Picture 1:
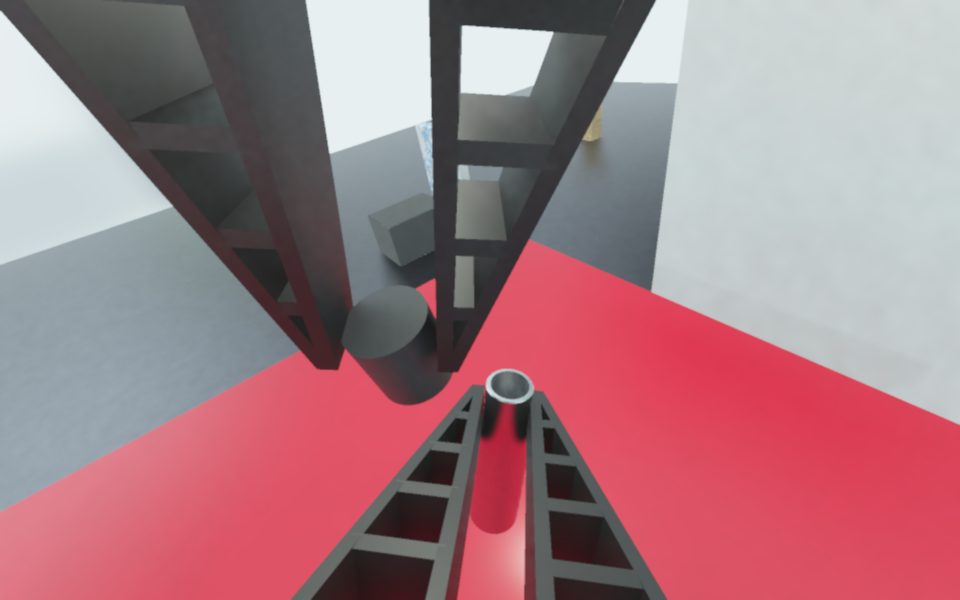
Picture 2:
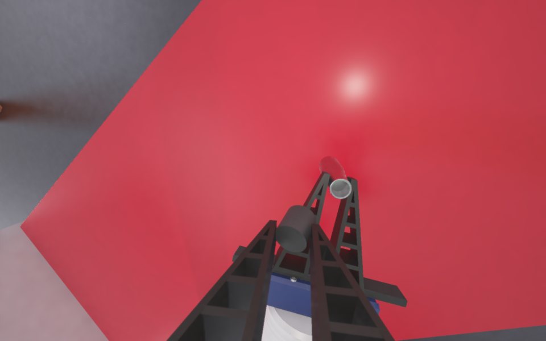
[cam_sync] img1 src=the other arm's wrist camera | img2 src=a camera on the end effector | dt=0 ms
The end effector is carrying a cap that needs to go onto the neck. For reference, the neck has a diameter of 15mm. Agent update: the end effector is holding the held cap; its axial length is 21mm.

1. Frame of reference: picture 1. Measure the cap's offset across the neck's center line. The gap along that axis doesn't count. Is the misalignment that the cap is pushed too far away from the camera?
No
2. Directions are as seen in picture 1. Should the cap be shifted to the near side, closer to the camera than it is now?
No
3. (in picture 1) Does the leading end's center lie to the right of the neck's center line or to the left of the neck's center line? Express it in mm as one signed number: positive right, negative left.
-25.9
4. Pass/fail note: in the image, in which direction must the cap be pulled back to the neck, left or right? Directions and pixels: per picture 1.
Right
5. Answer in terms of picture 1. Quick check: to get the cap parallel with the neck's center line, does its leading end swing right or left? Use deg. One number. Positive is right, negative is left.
-16.8
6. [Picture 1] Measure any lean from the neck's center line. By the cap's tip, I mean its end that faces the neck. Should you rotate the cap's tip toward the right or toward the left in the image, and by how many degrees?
Toward the left, 16.8°
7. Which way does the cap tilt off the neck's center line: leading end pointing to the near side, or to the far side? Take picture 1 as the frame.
Far side
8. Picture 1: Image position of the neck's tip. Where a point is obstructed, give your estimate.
(509, 384)
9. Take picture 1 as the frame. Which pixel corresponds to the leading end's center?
(417, 369)
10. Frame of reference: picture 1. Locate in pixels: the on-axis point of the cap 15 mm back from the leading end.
(394, 334)
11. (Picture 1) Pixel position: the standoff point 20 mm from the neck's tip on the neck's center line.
(516, 333)
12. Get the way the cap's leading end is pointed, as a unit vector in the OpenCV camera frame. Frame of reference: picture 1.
[0.24, 0.65, 0.72]
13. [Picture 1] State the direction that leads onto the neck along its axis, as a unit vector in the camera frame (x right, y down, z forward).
[-0.06, 0.84, 0.54]
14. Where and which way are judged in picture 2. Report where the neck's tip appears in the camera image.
(340, 189)
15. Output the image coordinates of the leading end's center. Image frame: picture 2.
(301, 217)
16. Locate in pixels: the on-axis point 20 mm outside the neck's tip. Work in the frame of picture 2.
(346, 200)
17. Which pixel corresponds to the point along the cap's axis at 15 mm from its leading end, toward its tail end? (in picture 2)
(293, 232)
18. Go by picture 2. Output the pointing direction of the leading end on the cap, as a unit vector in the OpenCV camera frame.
[0.42, -0.46, 0.79]
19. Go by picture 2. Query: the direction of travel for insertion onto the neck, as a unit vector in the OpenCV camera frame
[0.12, -0.26, 0.96]
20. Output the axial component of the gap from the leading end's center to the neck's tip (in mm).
18.9
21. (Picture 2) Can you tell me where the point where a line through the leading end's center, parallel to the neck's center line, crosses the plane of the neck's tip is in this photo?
(301, 205)
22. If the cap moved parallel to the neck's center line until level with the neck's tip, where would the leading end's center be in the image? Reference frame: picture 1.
(419, 420)
